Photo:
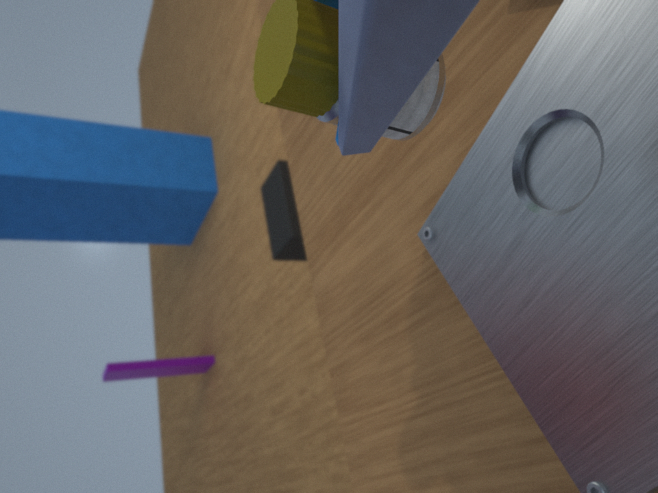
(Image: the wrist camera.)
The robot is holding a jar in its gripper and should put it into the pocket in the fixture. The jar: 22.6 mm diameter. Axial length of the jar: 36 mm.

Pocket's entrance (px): (553, 163)
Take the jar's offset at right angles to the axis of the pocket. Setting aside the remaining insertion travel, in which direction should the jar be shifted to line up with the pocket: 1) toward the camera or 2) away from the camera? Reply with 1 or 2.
2
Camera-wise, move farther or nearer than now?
Farther
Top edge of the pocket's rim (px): (567, 116)
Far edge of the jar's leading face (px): (395, 90)
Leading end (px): (417, 93)
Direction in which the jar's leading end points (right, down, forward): [0.87, 0.10, 0.49]
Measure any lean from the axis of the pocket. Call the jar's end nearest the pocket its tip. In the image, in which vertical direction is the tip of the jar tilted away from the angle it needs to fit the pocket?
Down
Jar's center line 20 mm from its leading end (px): (344, 70)
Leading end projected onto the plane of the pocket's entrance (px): (576, 127)
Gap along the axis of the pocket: 56.5 mm
